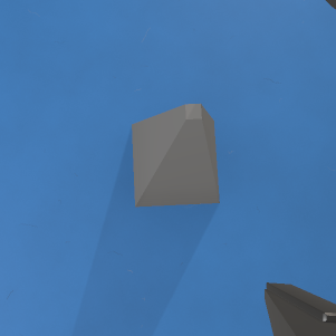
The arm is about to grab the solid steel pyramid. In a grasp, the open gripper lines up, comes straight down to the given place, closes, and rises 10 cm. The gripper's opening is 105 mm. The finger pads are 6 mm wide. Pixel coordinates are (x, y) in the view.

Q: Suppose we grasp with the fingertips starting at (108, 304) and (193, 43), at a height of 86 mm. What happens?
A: A finger catches its edge, and pushes it aside.
